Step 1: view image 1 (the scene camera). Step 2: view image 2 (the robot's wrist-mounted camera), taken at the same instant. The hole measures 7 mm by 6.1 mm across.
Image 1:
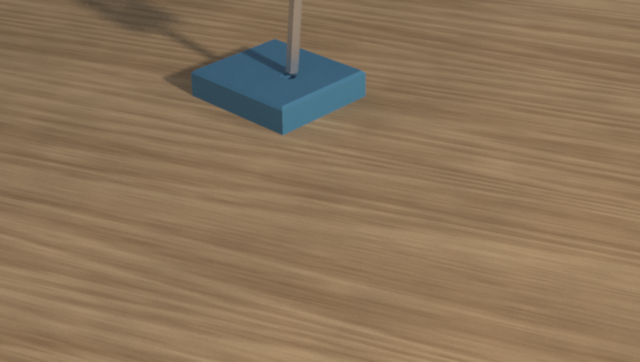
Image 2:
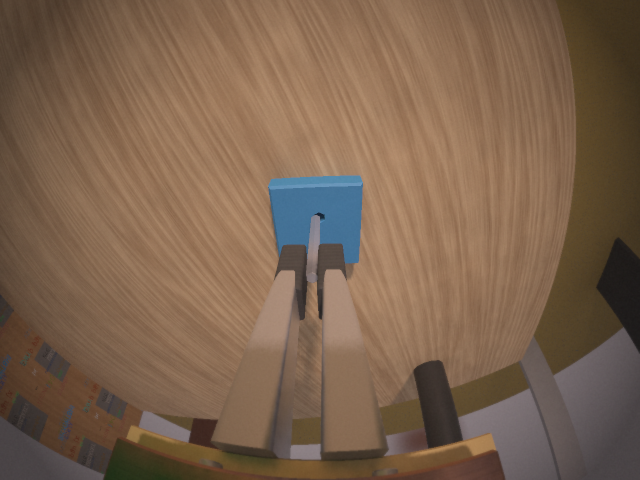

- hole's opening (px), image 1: (288, 76)
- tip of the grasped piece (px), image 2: (315, 219)
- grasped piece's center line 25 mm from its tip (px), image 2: (314, 239)

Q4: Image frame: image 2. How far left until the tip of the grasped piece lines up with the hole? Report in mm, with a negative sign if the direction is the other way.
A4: -2.2

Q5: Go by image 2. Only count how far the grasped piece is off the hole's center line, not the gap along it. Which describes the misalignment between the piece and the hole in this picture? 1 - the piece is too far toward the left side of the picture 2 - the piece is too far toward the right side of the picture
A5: 1
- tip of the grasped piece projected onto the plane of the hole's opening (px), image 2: (315, 217)
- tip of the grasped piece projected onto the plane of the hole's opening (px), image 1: (291, 74)
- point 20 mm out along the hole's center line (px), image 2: (319, 236)
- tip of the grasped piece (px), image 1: (291, 71)
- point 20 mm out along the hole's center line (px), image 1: (287, 35)
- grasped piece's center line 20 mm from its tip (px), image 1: (294, 32)
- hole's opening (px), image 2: (319, 217)

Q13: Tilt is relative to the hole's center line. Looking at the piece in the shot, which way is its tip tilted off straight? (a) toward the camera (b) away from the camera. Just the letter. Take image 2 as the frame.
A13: b

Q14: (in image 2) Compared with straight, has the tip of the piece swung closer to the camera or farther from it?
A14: farther

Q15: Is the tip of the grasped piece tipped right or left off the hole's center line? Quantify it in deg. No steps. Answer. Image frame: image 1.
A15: 4° left
